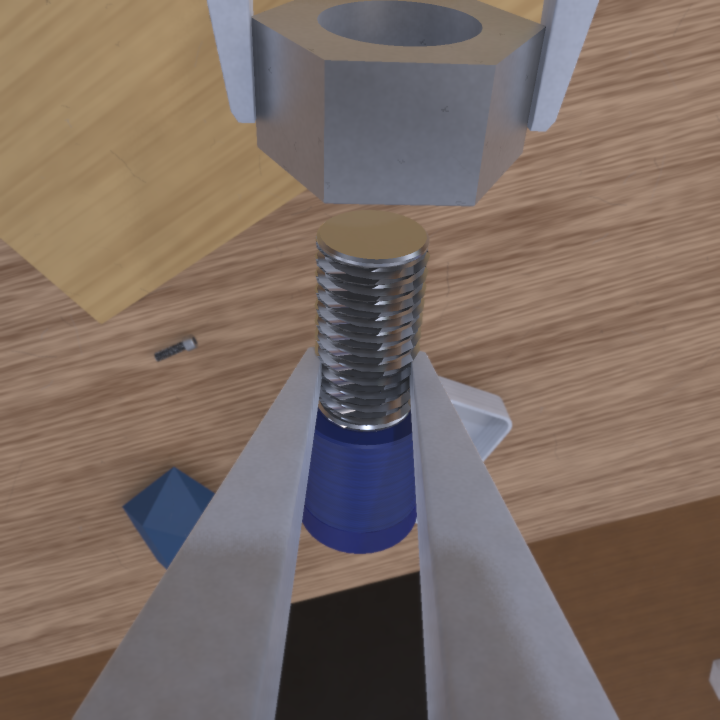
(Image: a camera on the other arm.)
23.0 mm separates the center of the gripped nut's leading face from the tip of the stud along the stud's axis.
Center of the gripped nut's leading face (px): (390, 151)
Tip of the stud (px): (373, 233)
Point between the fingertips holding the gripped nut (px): (393, 123)
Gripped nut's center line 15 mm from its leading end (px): (397, 58)
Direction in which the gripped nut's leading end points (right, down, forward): [-0.04, 0.77, 0.63]
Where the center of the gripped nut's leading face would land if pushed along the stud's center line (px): (383, 271)
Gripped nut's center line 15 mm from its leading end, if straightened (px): (397, 57)
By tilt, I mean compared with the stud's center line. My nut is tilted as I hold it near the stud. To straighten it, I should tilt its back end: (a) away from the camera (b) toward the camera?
a
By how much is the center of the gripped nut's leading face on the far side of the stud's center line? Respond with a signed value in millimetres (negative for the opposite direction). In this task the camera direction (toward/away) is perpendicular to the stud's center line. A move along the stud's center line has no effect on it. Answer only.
-15.5
